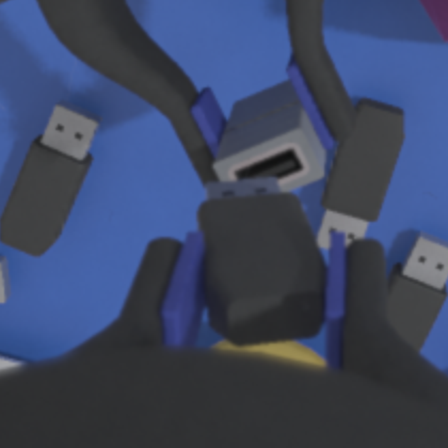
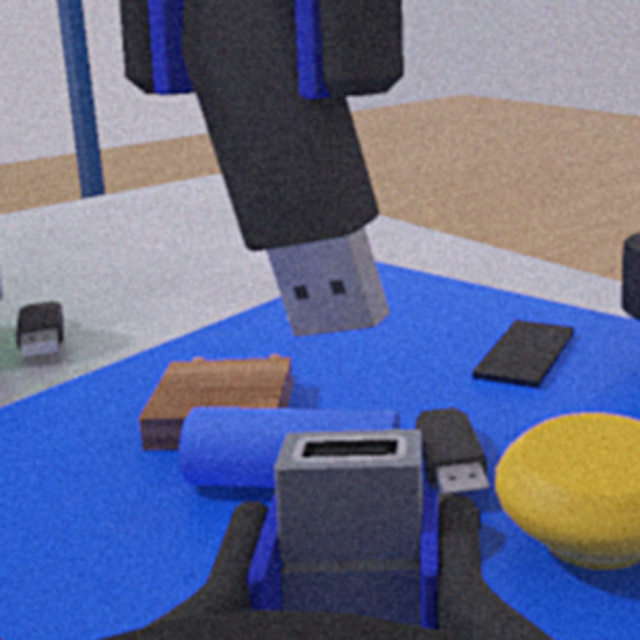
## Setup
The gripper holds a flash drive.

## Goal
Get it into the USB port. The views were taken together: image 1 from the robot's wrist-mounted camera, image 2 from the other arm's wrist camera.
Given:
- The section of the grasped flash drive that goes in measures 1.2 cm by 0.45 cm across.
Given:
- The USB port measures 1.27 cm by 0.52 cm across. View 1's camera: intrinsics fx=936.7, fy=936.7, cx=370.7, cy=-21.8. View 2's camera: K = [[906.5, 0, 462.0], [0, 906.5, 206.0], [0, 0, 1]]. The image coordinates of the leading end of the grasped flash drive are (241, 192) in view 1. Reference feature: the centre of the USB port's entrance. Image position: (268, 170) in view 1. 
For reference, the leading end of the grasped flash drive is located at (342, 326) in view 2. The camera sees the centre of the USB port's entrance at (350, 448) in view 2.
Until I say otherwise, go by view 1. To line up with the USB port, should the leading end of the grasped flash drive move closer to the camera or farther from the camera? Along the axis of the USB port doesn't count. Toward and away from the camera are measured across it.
Farther
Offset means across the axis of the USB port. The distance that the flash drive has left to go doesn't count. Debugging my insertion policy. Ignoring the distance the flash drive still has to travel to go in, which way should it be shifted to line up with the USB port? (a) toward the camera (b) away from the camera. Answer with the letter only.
b
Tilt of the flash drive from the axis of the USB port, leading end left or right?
Left
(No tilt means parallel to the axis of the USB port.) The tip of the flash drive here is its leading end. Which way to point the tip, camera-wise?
Toward the camera.
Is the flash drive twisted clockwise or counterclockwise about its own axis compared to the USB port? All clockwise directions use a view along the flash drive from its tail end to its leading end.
Clockwise
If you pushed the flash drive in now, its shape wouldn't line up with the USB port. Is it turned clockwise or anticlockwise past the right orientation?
It's turned clockwise past it.
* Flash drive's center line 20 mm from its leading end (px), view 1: (254, 242)
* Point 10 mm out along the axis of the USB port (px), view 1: (263, 196)
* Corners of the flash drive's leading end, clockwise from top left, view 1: (205, 182), (276, 176), (276, 201), (206, 207)
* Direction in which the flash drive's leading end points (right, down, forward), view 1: [-0.23, -0.16, 0.96]
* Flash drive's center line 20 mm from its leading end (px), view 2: (294, 171)
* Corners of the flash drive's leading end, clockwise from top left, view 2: (292, 338), (311, 324), (391, 314), (375, 328)
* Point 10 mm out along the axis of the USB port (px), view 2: (347, 377)
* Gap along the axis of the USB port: 19.1 mm
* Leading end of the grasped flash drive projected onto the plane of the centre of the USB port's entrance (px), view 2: (347, 470)
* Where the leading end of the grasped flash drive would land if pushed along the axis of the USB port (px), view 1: (253, 142)
